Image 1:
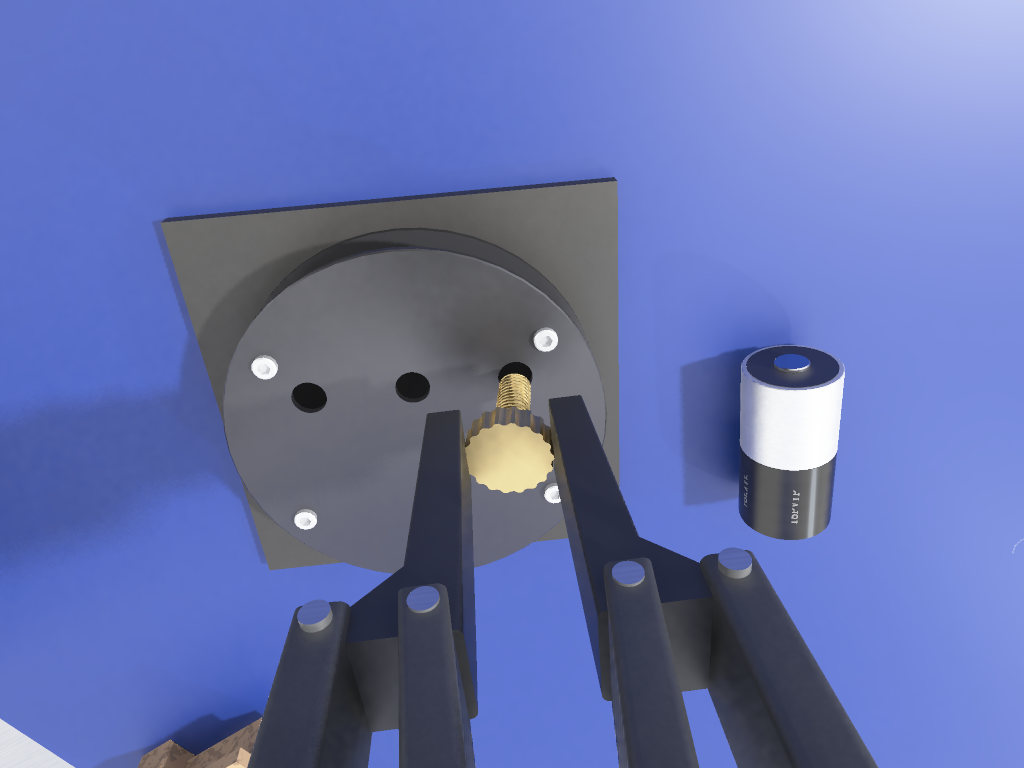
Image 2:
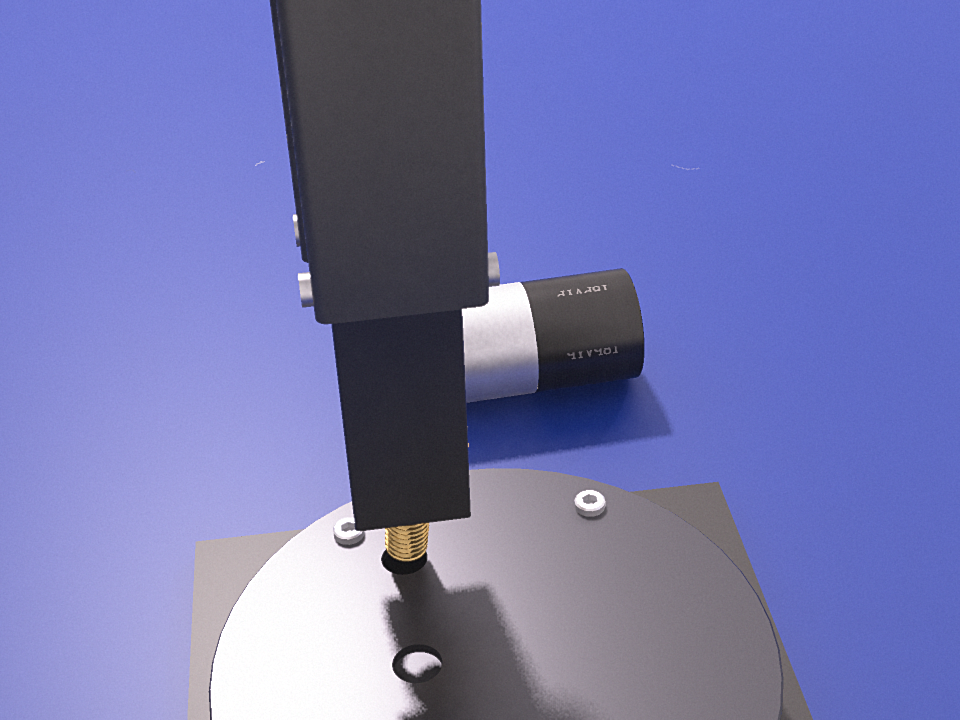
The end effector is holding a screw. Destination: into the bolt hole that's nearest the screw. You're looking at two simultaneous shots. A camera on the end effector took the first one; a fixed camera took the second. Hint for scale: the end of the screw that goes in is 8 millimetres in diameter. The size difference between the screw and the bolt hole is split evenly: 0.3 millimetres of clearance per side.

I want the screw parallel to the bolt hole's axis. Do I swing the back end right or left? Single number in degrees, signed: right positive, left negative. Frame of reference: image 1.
+7
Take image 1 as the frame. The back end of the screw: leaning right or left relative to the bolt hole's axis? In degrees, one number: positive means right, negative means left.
-7
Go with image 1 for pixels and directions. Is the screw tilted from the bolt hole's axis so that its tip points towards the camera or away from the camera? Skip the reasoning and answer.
Towards
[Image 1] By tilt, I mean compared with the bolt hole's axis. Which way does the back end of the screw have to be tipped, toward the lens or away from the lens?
Toward the lens
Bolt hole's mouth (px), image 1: [515, 377]
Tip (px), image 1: [514, 386]
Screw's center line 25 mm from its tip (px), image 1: [509, 451]
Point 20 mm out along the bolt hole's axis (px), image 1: [521, 418]
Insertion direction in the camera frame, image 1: [-0.08, -0.47, 0.88]
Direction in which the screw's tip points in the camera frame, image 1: [0.04, -0.55, 0.83]
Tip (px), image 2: [406, 545]
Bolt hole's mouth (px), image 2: [404, 557]
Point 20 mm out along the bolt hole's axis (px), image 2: [396, 476]
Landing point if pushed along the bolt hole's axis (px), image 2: [407, 559]
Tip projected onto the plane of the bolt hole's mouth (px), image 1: [513, 379]
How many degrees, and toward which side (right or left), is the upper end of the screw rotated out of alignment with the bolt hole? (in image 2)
5° to the right
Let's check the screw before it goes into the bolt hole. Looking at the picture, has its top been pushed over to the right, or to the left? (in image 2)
Right
